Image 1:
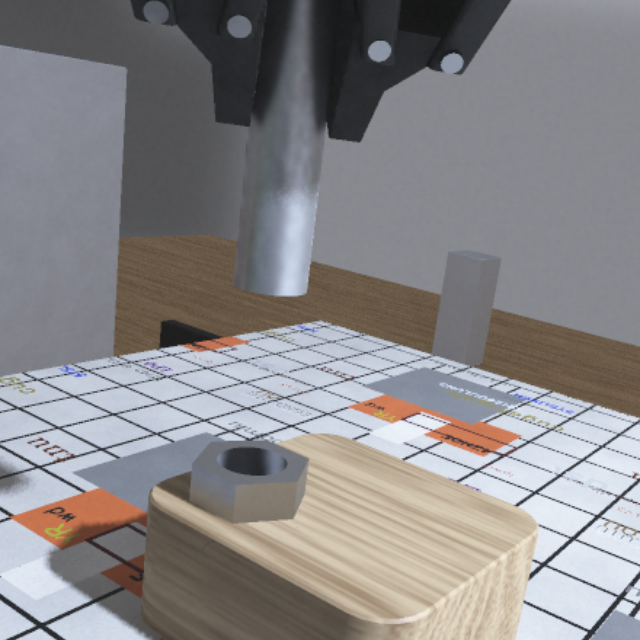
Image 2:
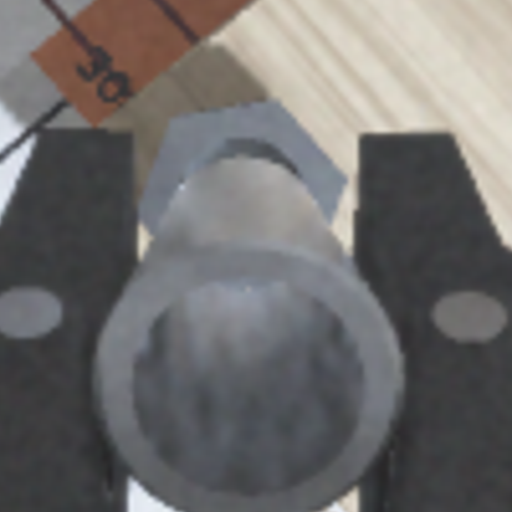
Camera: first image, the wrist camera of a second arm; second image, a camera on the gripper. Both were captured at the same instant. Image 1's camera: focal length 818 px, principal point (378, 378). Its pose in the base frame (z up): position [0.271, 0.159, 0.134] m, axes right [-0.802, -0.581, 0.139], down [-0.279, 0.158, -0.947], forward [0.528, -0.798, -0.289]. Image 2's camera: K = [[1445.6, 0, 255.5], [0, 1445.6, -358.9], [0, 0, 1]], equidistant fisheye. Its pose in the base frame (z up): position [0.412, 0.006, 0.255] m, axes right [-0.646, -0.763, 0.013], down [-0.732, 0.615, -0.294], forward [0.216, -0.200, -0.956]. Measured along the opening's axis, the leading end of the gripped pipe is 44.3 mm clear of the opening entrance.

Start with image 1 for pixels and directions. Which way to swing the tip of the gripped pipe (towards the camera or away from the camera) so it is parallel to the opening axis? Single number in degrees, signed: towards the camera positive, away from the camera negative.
0
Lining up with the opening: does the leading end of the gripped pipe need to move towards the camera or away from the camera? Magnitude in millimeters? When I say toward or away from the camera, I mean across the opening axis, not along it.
0 mm
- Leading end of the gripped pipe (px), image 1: (270, 287)
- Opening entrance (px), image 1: (252, 460)
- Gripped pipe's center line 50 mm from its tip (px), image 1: (293, 61)
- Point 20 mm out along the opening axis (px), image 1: (260, 385)
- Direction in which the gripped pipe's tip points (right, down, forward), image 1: [-0.14, 0.95, 0.29]
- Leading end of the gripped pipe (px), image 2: (242, 233)
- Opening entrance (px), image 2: (241, 198)
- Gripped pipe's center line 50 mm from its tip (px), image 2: (245, 306)
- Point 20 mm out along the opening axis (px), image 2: (242, 212)
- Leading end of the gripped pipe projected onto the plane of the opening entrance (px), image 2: (241, 199)
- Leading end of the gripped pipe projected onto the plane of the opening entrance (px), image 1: (252, 460)
